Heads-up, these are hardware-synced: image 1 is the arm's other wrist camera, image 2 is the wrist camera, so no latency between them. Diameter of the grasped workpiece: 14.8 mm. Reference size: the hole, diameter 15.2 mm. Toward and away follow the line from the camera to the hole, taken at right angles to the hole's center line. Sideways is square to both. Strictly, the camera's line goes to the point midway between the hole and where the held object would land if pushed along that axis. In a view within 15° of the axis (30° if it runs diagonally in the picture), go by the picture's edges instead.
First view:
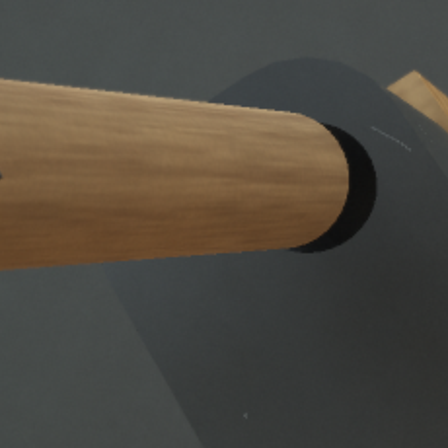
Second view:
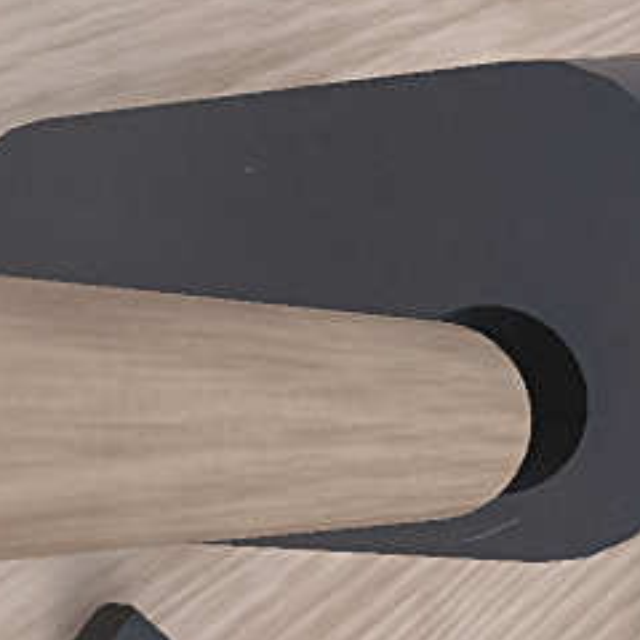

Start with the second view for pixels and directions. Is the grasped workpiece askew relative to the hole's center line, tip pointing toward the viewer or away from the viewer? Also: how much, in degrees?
4 deg away
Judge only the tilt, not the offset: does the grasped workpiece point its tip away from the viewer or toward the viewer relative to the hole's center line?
Away
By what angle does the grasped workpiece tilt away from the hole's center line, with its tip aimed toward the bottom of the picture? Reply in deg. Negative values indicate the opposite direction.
+8
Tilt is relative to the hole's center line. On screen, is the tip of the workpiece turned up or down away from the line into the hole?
down
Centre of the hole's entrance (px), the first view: (306, 187)
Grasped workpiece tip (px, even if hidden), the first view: (282, 180)
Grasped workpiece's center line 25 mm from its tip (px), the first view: (175, 178)
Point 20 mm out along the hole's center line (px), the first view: (256, 171)
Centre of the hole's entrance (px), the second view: (487, 400)
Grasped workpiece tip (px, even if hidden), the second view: (434, 420)
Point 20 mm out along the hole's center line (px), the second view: (381, 440)
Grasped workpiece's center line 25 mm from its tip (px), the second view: (282, 419)
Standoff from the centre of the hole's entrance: 10 mm
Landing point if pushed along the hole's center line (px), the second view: (486, 400)
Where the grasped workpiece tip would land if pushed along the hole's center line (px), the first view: (307, 187)
